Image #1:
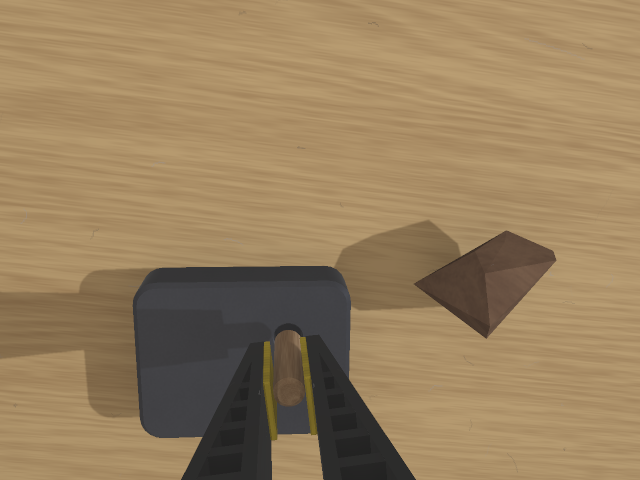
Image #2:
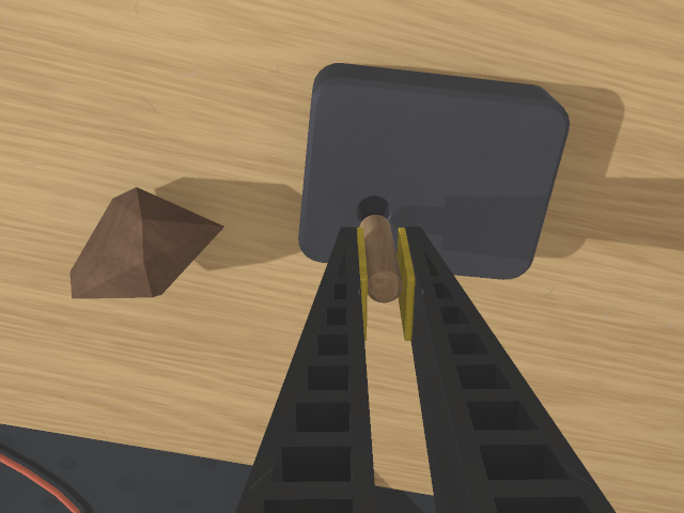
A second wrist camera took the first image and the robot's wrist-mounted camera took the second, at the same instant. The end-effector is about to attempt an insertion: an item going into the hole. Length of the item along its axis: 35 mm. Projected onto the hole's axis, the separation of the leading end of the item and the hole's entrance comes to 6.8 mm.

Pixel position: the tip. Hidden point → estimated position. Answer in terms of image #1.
(288, 341)

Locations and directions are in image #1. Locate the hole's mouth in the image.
(287, 337)

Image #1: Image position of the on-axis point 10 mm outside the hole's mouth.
(288, 349)

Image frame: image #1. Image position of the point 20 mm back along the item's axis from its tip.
(288, 369)

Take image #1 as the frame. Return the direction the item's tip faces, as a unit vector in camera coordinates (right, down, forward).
[-0.06, -0.26, 0.96]

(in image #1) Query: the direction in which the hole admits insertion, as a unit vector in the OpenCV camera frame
[-0.08, -0.25, 0.97]

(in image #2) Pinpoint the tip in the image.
(374, 227)

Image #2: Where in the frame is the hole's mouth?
(373, 211)

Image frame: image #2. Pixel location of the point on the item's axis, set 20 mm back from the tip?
(380, 260)

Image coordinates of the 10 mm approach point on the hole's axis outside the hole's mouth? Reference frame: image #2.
(375, 226)

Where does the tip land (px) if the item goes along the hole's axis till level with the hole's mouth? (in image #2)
(373, 216)

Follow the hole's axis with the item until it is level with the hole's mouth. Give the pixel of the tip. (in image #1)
(287, 332)

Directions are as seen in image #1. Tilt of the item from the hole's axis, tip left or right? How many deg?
1 deg right

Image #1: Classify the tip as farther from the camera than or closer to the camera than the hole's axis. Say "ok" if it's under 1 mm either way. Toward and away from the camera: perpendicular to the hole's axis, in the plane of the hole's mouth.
closer

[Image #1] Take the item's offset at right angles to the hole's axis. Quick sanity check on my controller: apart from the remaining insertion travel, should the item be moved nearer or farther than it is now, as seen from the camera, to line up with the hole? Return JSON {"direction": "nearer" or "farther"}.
{"direction": "farther"}
